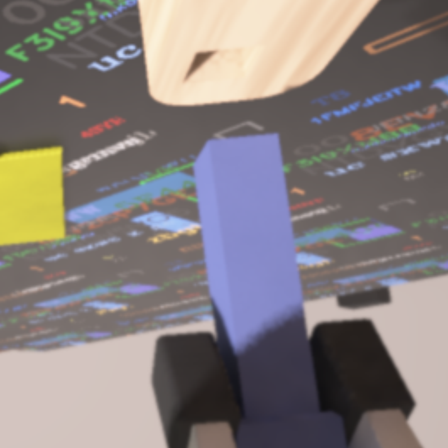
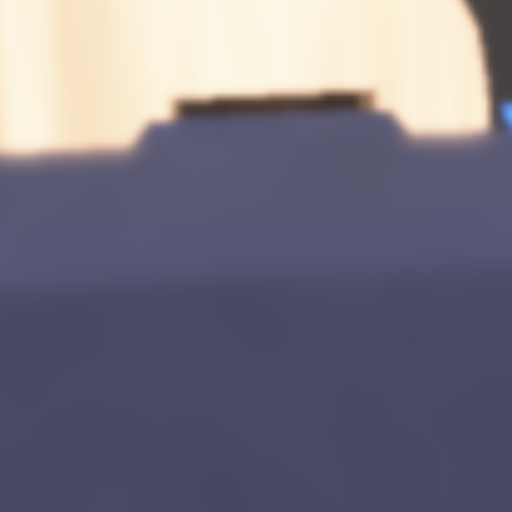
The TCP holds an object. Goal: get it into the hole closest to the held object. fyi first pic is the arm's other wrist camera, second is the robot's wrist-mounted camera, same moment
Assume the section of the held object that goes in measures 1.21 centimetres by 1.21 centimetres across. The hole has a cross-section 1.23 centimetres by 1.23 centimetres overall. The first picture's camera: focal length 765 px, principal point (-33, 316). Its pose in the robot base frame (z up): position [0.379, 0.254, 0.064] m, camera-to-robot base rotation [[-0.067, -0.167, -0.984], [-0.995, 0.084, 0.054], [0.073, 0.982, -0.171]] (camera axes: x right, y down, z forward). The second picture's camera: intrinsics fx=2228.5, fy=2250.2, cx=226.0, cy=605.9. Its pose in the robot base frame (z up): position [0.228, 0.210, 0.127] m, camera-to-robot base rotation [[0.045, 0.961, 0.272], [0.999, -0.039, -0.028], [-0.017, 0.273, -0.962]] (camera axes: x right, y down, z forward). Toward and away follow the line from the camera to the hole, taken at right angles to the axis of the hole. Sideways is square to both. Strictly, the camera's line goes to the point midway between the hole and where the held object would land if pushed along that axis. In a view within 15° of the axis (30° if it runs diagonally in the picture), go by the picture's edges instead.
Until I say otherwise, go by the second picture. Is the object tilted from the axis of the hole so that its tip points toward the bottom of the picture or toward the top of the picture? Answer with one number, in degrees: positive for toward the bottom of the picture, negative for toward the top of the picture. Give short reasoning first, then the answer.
Tip at (274, 236)
50 mm back along its center line: (283, 438)
If it were straight, that would be at (281, 436)
The difference has a component of 2.1 px toward the bottom of the picture
At about 34.12 px/mm, that's 2.1 / 34.12 = 0.1 mm
Its tail end leans asin(0.1 / 50) = 0° that way
Final answer: 0
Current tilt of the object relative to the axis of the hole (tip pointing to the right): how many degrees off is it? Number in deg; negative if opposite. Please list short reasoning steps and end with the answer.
Tip at (274, 236)
50 mm back along its center line: (283, 438)
If it were straight, that would be at (281, 436)
The difference has a component of 2.0 px to the right
At about 34.4 px/mm, that's 2.0 / 34.4 = 0.1 mm
Its tail end leans asin(0.1 / 50) = 0° that way
Final answer: 0
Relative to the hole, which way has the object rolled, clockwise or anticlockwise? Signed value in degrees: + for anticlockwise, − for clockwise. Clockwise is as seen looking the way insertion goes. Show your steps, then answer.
Across its tip, its midline runs from (155, 241) to (393, 231)
Matched to the hole, that would run from (155, 241) to (393, 231)
So it's rolled about 0°
Final answer: 0
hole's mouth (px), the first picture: (221, 65)
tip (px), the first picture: (233, 149)
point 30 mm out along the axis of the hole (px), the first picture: (243, 218)
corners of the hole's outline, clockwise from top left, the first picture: (196, 52), (265, 45), (245, 77), (181, 83)
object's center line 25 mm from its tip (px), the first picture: (252, 281)
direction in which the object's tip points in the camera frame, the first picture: [-0.07, -0.98, 0.17]
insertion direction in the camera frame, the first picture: [-0.07, -0.98, 0.17]
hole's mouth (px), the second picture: (273, 202)
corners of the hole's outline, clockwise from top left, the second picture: (161, 98), (376, 88), (382, 305), (172, 314)
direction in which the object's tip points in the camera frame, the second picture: [0.02, -0.27, 0.96]
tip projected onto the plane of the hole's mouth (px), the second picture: (272, 202)
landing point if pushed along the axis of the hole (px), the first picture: (221, 65)
